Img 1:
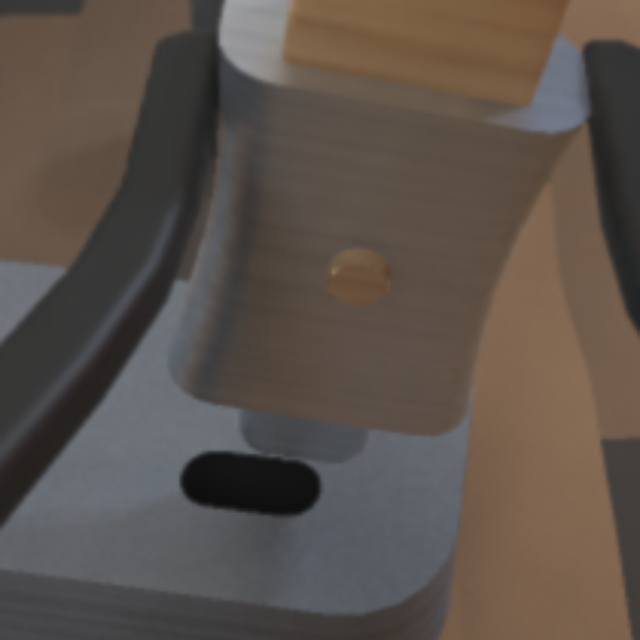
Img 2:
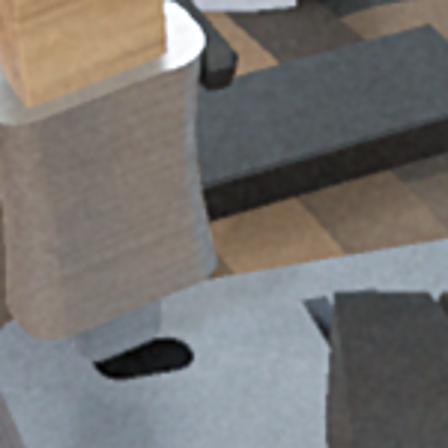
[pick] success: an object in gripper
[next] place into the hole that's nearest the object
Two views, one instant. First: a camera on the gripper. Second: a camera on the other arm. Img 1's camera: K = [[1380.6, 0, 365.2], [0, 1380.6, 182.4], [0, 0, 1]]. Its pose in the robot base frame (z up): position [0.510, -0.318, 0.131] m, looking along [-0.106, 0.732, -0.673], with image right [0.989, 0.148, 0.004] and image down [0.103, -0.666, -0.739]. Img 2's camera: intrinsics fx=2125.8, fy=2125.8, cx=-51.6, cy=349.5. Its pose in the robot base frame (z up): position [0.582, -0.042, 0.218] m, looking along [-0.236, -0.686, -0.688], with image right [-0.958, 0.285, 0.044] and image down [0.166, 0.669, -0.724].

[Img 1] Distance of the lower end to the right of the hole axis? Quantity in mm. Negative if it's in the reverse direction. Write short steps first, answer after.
Lower end at (300, 437), hole at (250, 483)
Gap along the axis ≈ 6.4 mm
Pushed straight in, it lands at (302, 476)
Its miss has a component of 51.7 px right
Scale that way ≈ 9.84 px/mm
Offset = 51.7 / 9.84 = 5.3 mm
Answer: 5.3
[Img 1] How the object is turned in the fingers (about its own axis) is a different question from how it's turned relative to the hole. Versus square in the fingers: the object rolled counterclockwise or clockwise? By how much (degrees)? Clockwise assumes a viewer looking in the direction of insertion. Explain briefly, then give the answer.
Across its lower end, its midline runs from (243, 429) to (356, 446)
Square in the fingers, that would run from (243, 429) to (356, 446)
So it's rolled about 0°
Answer: 0 degrees
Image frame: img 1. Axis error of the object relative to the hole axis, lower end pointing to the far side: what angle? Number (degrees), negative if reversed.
2
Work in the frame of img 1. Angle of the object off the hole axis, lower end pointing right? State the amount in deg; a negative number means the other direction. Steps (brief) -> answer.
Lower end at (300, 437)
50 mm back along its center line: (411, 42)
If it were straight, that would be at (281, 26)
The difference has a component of 127.2 px right
At about 13.35 px/mm, that's 127.2 / 13.35 = 9.5 mm
Its tail end leans asin(9.5 / 50) = 11° that way, so its lower end points left
Answer: -11
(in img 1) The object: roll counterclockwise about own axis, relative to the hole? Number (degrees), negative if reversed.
6
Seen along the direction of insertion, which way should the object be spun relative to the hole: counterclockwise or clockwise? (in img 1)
It should be spun clockwise.
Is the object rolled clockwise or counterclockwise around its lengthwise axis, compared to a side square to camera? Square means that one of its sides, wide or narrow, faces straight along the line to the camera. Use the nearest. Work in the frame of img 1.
Counterclockwise
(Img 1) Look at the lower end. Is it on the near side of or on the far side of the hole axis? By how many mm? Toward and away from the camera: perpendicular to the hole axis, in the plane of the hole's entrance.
Far side, 0.3 mm
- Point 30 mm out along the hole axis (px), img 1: (232, 278)
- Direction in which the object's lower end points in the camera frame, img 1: [-0.20, 0.71, 0.67]
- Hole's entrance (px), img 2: (143, 358)
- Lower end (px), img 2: (118, 338)
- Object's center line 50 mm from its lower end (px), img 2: (84, 55)
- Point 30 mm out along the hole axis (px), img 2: (168, 191)
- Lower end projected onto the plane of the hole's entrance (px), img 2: (113, 372)
